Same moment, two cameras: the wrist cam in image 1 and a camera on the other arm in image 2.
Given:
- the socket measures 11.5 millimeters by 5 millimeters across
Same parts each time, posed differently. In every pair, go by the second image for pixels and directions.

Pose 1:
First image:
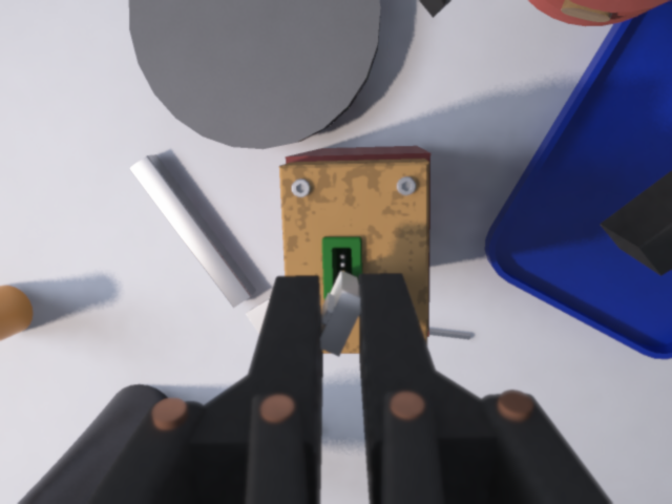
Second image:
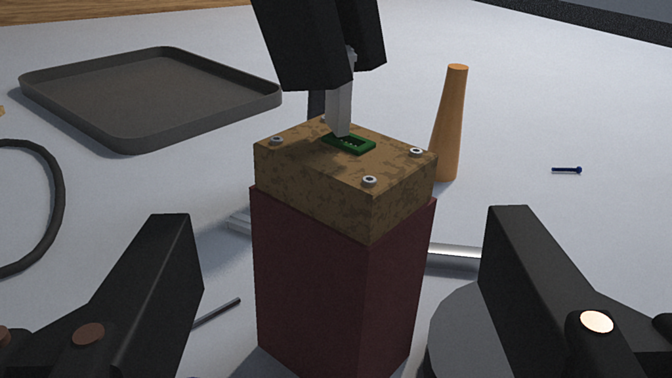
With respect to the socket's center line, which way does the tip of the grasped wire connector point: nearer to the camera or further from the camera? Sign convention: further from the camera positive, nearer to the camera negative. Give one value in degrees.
+7

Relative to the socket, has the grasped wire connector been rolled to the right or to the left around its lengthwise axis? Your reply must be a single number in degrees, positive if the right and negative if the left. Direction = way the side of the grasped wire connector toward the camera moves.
-26

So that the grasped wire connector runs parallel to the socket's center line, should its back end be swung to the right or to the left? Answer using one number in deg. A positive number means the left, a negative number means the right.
0

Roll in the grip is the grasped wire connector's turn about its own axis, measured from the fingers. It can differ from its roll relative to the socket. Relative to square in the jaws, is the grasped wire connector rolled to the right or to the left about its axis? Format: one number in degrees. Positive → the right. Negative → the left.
-26

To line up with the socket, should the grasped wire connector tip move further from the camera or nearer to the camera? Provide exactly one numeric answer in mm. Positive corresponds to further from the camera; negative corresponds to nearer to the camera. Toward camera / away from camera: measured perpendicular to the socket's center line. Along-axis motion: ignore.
-3.9

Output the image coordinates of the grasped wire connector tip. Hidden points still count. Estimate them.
(336, 128)

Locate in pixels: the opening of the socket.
(348, 139)

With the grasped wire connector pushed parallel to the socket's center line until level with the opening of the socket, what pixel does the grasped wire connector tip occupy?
(336, 133)

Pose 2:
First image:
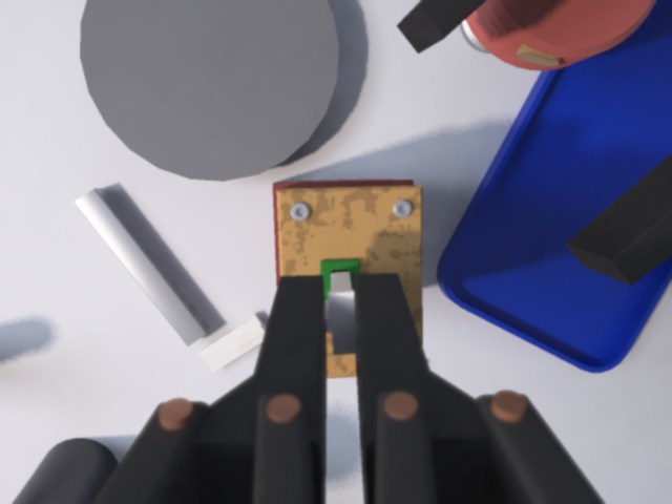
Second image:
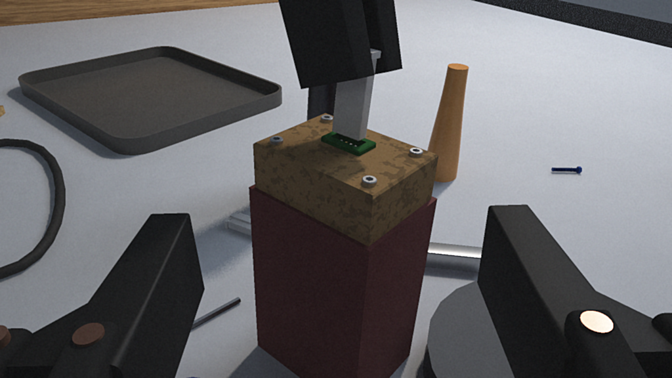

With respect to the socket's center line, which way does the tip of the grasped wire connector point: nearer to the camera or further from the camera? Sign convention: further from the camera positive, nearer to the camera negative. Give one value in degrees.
-4

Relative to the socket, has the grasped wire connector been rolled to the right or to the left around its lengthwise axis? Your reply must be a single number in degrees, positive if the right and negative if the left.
+3

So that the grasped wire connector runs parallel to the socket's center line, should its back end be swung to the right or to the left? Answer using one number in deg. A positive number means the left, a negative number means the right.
+3

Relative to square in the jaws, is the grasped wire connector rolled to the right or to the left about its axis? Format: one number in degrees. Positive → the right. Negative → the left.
+3

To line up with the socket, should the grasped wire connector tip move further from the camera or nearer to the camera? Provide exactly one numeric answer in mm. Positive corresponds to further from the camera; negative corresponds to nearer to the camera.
0.0

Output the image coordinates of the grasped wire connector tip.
(348, 134)

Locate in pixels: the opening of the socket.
(348, 139)

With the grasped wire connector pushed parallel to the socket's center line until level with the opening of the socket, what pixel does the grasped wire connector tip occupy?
(348, 139)
